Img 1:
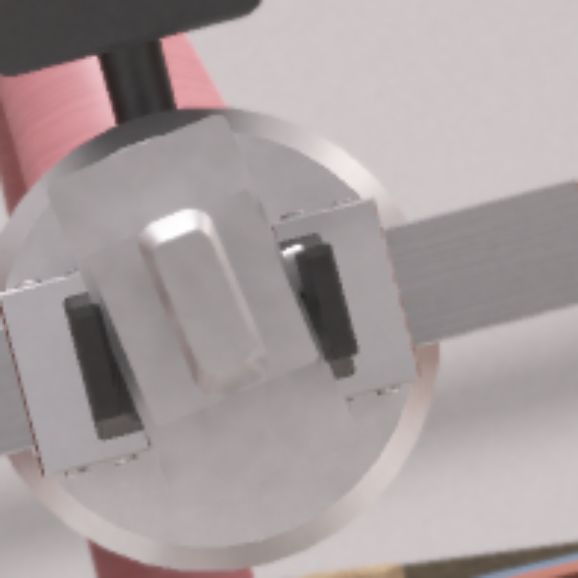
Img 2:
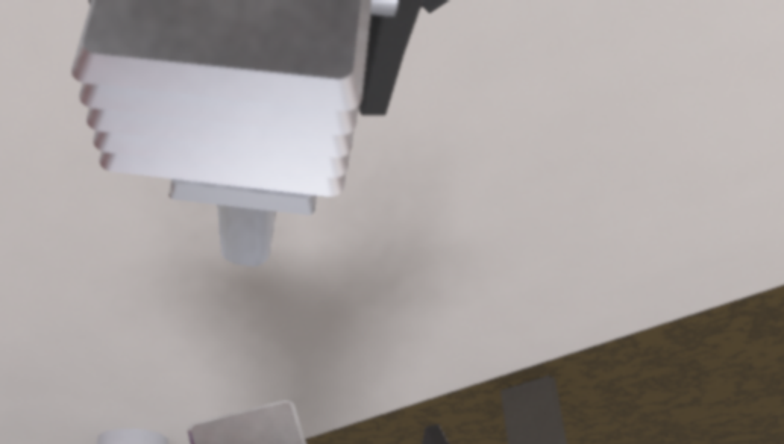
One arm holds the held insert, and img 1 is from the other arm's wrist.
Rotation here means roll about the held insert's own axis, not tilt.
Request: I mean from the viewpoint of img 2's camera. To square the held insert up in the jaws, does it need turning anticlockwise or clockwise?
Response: Anticlockwise

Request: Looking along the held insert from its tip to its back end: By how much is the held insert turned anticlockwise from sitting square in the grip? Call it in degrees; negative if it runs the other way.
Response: 8

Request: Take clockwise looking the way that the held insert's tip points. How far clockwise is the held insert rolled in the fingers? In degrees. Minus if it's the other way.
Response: 8

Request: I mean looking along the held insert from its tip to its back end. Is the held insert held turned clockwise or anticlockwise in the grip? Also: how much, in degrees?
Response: 8° anticlockwise
